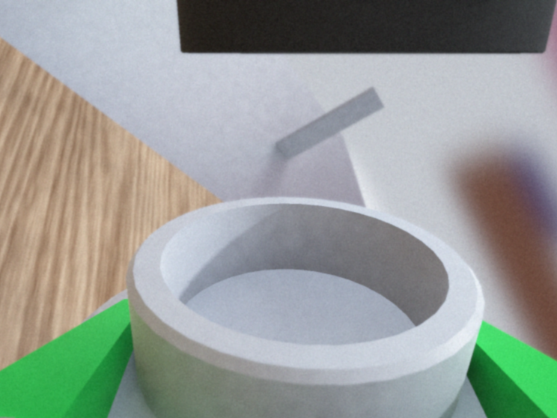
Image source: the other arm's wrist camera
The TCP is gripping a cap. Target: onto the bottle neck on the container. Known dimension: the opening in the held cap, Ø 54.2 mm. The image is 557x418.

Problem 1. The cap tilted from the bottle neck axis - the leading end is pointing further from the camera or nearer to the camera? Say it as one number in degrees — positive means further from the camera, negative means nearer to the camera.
-1
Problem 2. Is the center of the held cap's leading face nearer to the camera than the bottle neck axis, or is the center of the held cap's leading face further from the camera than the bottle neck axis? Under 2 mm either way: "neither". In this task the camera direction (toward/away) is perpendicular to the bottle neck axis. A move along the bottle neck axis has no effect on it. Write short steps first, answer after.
Leading end at (351,53), bottle neck at (303,253)
Gap along the axis ≈ 29.1 mm
Pushed straight on, it lands at (333,212)
Its miss has a component of 43.4 px further from the camera
Scale that way ≈ 2.31 px/mm
Offset = 43.4 / 2.31 = 18.8 mm
Final answer: further
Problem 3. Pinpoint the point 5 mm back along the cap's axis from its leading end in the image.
(353,20)
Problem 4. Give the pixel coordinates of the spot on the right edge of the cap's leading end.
(528,53)
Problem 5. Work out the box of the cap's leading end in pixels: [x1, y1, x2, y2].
[182, 52, 543, 54]
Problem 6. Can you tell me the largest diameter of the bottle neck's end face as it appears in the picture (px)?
345 px
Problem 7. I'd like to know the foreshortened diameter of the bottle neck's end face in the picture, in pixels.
169 px
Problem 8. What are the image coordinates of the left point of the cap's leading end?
(189,52)
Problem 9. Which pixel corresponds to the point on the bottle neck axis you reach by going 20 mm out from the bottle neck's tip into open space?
(313,125)
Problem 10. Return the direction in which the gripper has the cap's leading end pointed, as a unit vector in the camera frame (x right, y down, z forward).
[0.00, 0.92, 0.38]
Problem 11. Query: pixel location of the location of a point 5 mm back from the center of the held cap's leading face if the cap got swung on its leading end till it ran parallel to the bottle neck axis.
(354,20)
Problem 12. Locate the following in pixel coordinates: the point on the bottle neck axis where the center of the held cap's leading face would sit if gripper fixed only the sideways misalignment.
(319,54)
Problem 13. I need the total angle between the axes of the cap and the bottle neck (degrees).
3 degrees
